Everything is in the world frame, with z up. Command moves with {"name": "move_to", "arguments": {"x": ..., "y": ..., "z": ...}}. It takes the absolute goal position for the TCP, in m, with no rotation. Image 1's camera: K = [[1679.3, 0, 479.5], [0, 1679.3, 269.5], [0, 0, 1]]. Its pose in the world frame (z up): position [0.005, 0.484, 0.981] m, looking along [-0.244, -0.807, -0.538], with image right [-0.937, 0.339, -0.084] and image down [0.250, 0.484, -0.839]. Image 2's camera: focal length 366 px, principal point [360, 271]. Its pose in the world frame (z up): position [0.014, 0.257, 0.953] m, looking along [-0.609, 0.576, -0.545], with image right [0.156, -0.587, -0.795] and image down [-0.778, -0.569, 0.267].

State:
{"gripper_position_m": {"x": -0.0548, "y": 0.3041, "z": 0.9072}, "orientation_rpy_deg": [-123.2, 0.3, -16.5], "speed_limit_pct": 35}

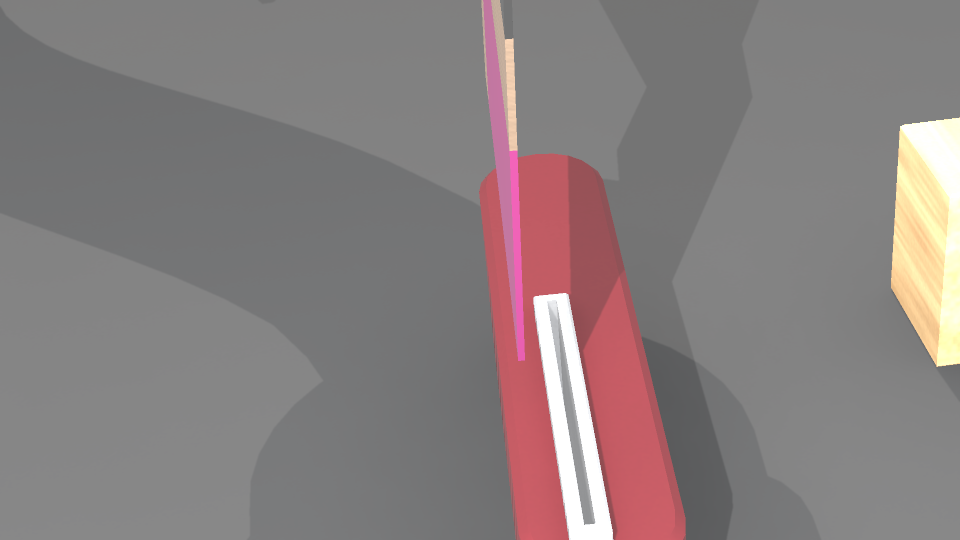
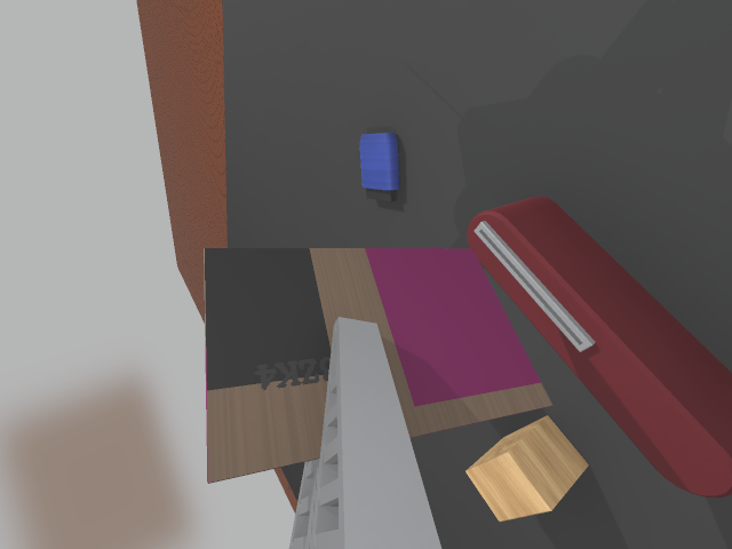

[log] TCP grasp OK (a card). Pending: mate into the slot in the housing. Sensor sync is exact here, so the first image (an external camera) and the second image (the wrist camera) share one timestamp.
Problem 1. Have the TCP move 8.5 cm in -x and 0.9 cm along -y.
{"name": "move_to", "arguments": {"x": -0.1398, "y": 0.2951, "z": 0.9072}}
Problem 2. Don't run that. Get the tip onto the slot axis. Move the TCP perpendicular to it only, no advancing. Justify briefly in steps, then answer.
Now at {"x": -0.0548, "y": 0.3041, "z": 0.9072}
Move by {"x": -0.0043, "y": 0.0096, "z": 0.0000}
x: -0.0548 - 0.0043 = -0.0591
y: 0.3041 + 0.0096 = 0.3137
z: 0.9072 + 0.0000 = 0.9072
Answer: {"name": "move_to", "arguments": {"x": -0.0591, "y": 0.3137, "z": 0.9072}}
